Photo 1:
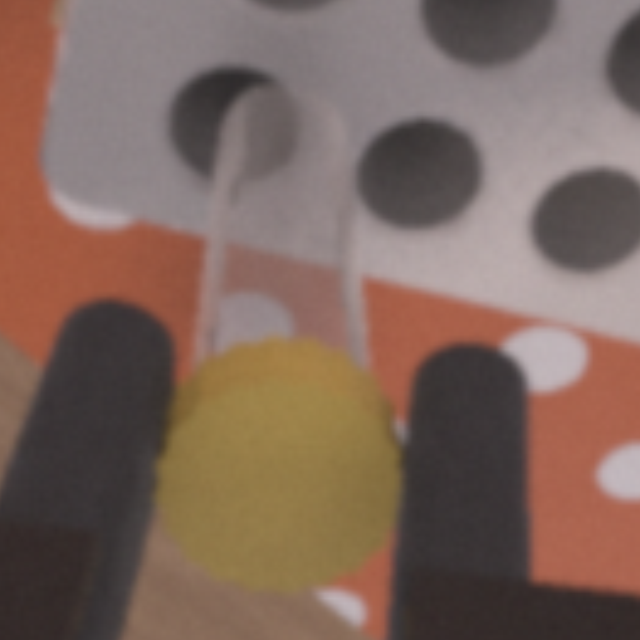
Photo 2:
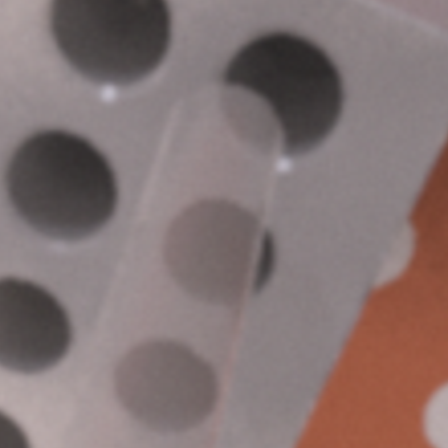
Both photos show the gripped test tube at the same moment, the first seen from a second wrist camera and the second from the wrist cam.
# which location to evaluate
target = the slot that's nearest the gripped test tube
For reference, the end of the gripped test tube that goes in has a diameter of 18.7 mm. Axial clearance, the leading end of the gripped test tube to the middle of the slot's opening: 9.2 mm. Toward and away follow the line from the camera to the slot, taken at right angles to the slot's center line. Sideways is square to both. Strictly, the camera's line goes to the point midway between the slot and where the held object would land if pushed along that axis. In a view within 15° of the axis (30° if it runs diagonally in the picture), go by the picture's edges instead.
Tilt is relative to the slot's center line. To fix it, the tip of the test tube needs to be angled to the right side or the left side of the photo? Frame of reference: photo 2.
It needs to be angled to the right side.
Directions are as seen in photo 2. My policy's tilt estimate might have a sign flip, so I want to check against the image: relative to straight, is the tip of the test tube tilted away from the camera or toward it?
The tip is tilted toward the camera.
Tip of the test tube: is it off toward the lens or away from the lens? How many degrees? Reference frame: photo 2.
Toward the lens, 9°
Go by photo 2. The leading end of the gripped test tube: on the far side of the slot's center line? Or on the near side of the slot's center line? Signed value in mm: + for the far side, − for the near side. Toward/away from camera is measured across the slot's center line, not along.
5.6
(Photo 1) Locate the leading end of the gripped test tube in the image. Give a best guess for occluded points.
(283, 142)
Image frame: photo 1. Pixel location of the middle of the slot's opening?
(235, 131)
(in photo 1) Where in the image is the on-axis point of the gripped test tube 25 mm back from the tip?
(283, 204)
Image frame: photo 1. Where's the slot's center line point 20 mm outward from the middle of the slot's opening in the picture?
(235, 201)
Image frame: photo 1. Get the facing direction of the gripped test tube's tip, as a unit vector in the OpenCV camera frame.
[-0.06, -0.49, 0.87]
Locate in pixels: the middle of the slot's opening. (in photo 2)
(279, 100)
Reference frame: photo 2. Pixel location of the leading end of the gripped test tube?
(226, 135)
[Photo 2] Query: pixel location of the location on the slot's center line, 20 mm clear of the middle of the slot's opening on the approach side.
(261, 143)
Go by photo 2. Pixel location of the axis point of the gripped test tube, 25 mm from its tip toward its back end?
(200, 224)
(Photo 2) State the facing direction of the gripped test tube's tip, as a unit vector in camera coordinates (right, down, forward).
[0.16, -0.74, 0.66]
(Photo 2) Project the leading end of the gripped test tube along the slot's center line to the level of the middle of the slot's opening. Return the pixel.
(235, 115)
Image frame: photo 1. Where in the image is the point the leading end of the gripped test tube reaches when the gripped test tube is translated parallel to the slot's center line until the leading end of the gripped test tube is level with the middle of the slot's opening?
(281, 112)
